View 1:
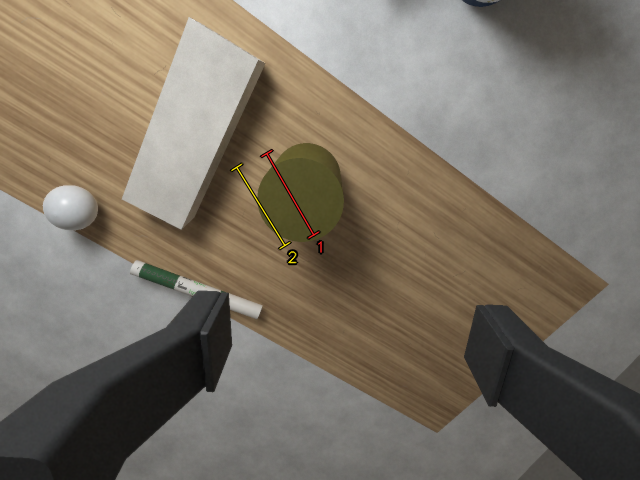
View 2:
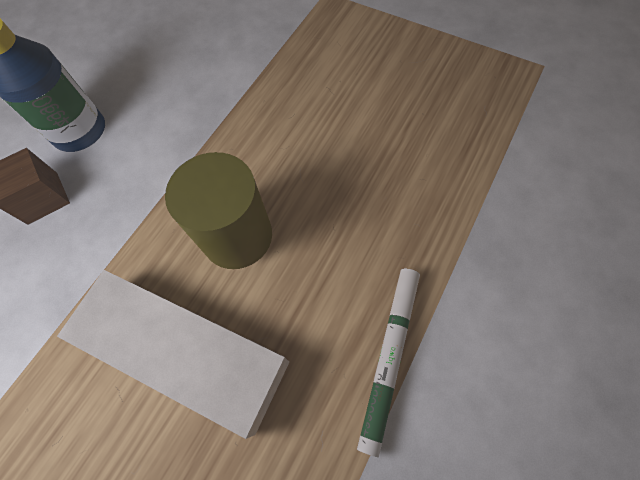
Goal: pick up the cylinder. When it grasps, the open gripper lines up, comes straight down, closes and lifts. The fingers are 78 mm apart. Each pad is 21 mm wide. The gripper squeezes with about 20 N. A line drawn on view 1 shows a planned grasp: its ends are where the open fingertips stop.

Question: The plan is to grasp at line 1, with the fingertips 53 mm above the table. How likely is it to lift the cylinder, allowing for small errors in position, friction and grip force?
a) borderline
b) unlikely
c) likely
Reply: c
